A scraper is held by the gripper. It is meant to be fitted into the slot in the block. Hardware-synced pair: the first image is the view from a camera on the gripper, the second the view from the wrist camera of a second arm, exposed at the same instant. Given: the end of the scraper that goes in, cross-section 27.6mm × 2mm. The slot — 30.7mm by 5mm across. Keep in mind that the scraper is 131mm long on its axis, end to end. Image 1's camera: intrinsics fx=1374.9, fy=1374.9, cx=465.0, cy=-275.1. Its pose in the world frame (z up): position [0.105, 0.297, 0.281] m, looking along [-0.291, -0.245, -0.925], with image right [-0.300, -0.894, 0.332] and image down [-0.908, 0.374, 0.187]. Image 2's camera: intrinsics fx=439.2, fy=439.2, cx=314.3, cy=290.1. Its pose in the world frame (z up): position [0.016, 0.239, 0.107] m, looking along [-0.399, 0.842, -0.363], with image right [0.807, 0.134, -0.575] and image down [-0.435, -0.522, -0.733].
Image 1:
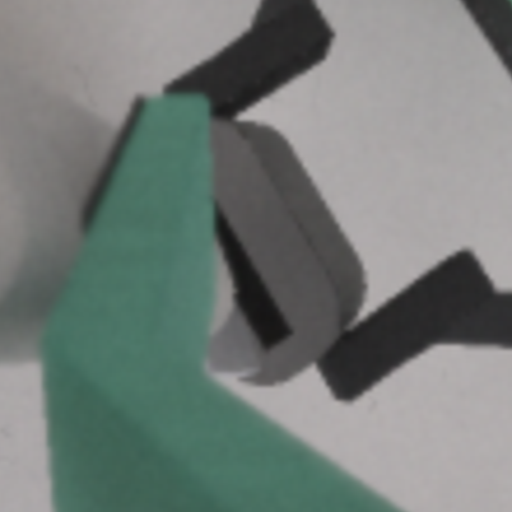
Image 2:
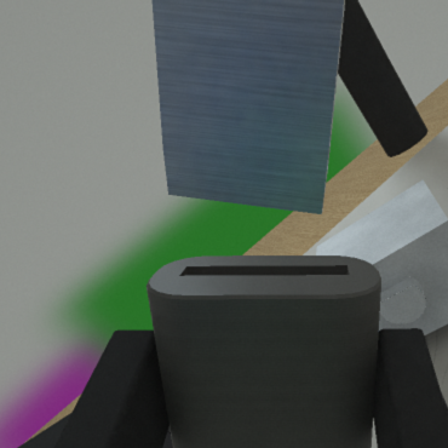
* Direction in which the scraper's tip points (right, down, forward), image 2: [-0.09, 0.87, 0.48]
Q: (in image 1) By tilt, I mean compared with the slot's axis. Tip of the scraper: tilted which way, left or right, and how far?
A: 2° to the left
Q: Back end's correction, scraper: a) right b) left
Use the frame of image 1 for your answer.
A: b
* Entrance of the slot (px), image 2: (265, 270)
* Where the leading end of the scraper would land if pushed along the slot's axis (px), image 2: (249, 270)
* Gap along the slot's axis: 12.4 mm
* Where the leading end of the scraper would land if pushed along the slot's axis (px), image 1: (238, 272)
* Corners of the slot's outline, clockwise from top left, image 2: (186, 266), (347, 265), (349, 274), (179, 275)
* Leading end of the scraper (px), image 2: (244, 203)
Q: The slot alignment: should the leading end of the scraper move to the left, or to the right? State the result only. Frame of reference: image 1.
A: Left
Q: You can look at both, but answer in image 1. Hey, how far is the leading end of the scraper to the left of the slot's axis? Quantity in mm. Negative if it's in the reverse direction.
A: -1.7
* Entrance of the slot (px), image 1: (228, 254)
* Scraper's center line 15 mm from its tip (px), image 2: (245, 111)
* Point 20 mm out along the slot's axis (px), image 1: (201, 264)
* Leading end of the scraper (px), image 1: (222, 279)
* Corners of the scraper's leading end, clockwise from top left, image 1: (185, 193), (192, 190), (261, 370), (254, 373)
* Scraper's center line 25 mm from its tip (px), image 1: (191, 270)
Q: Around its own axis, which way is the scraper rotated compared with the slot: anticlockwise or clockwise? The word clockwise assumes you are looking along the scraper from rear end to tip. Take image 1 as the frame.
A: Clockwise
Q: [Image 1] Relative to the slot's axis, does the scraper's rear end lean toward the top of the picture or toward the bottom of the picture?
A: Up
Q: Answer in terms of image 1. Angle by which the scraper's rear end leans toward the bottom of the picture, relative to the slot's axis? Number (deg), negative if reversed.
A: -7
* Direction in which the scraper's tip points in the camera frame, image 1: [0.00, 0.42, 0.91]
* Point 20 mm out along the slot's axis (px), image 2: (260, 158)
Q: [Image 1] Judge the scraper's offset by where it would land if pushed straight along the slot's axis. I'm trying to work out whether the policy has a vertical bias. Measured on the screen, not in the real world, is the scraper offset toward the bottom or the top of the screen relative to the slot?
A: Bottom
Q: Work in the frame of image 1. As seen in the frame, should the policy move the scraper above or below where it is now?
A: Above
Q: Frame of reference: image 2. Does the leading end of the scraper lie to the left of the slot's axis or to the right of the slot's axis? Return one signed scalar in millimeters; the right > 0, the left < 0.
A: -3.1
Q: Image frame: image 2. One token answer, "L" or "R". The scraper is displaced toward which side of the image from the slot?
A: L
